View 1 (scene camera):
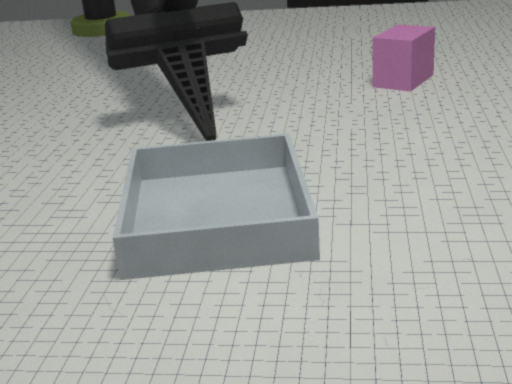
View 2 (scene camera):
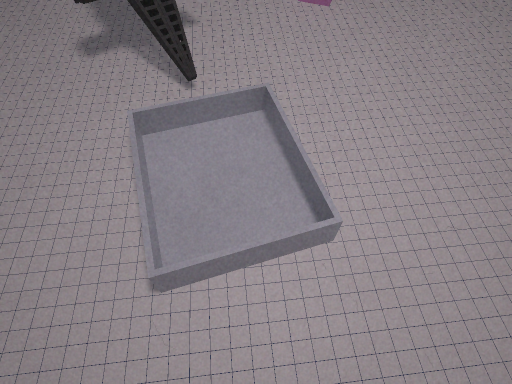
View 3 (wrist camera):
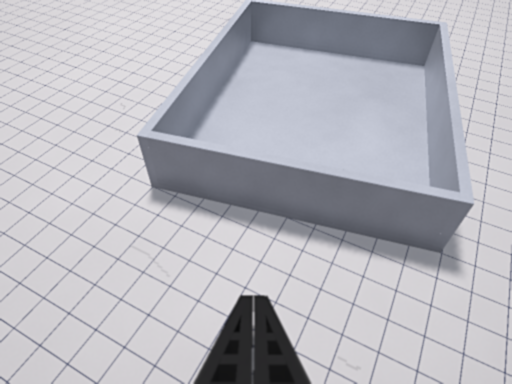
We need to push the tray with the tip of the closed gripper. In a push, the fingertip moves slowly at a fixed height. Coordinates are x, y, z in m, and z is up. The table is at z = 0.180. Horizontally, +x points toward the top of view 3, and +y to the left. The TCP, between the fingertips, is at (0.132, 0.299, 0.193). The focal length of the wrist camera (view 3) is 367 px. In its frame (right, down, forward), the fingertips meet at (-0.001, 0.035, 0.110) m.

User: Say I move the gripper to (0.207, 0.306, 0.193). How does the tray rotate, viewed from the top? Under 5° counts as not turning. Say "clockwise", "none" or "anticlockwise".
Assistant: clockwise

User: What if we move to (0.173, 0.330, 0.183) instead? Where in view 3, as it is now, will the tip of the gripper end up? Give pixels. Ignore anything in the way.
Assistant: (177, 218)
